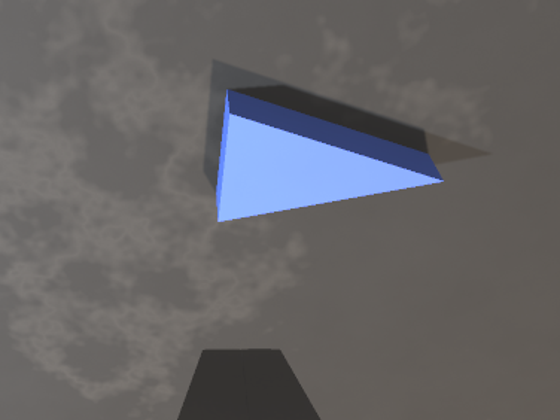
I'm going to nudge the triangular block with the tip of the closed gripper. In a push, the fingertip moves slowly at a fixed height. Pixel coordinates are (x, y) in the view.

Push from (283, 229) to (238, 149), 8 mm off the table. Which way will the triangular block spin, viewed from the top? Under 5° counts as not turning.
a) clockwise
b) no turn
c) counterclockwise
a
